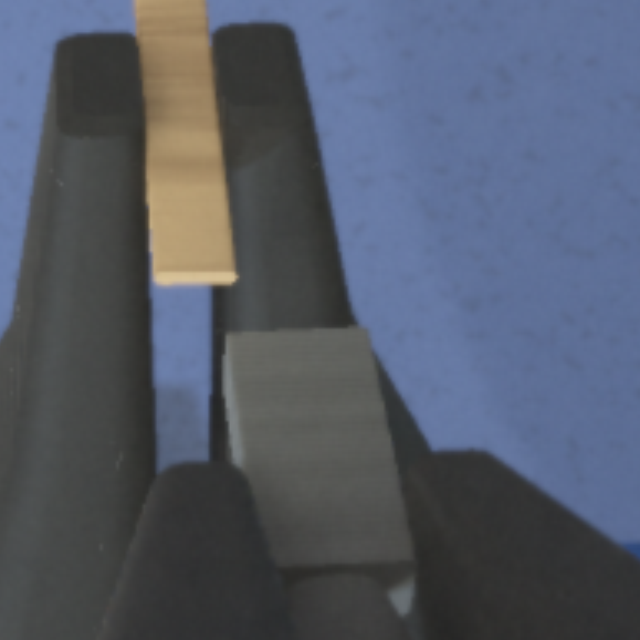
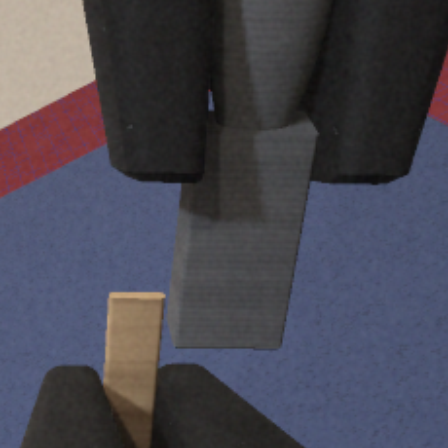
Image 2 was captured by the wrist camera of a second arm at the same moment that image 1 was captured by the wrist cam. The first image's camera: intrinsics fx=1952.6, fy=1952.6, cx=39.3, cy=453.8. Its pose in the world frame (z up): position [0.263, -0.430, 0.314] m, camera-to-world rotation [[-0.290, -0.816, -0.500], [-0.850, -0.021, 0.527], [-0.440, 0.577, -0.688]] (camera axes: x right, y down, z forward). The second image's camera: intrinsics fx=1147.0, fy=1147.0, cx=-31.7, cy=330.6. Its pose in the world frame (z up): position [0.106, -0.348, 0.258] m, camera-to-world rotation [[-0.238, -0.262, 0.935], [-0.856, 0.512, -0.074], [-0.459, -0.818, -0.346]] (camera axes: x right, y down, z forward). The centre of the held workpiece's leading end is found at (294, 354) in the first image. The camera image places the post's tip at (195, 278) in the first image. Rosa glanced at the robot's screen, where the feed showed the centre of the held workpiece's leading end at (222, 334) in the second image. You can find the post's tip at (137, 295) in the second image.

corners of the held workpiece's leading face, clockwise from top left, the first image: (225, 330), (368, 323), (361, 378), (222, 385)
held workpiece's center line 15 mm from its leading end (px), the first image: (323, 524)
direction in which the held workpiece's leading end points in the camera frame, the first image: [-0.03, -0.74, 0.67]
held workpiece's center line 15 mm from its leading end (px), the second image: (244, 182)
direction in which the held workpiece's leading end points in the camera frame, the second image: [0.00, 0.85, 0.53]
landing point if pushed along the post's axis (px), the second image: (222, 337)
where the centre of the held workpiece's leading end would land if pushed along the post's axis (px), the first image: (294, 351)
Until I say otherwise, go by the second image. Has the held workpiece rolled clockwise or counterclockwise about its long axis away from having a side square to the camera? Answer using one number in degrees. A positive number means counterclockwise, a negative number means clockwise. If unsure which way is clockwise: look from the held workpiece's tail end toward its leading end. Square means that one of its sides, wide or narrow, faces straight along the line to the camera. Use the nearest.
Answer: 14
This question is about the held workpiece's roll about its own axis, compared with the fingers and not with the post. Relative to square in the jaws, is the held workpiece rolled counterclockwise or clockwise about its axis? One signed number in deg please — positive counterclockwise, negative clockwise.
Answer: 0
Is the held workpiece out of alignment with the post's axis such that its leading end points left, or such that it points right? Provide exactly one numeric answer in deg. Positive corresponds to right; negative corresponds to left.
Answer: -1
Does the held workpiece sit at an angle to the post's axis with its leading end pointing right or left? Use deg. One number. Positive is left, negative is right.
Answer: 1
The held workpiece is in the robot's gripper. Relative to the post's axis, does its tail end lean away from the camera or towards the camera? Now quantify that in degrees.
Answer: 2° away
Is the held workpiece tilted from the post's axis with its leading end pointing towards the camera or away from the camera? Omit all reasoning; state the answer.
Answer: towards
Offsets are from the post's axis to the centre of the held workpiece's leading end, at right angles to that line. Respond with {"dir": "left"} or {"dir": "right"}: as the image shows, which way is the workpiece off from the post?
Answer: {"dir": "right"}
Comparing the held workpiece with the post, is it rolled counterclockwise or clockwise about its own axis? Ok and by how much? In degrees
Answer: 2° counterclockwise
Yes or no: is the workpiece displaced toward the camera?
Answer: Yes
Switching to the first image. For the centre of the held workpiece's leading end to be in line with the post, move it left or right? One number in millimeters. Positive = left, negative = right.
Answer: 5.9
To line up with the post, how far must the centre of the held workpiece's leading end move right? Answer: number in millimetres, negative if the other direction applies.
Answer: -5.9
